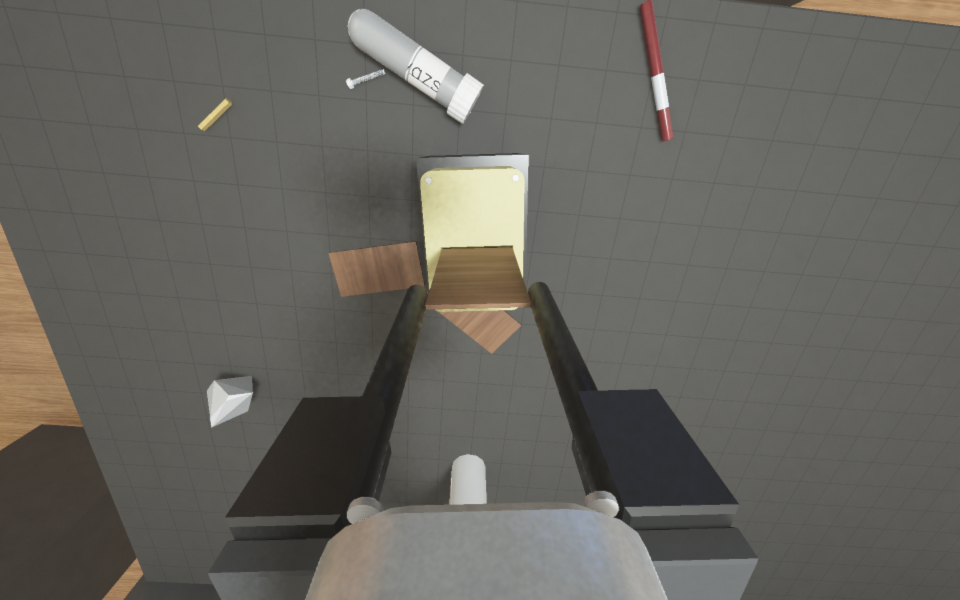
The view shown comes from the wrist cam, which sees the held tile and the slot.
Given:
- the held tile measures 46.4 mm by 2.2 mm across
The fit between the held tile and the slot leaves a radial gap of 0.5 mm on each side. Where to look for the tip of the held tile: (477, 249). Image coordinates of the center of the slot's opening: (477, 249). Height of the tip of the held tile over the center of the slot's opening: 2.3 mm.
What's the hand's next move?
It's lined up and straight, so guide it straight in.
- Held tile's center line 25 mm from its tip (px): (477, 261)
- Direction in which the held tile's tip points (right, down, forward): [-0.01, -0.41, 0.91]
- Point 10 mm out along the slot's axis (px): (477, 253)
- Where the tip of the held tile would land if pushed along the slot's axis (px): (477, 248)
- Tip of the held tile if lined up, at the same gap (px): (477, 249)
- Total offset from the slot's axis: 0.2 mm
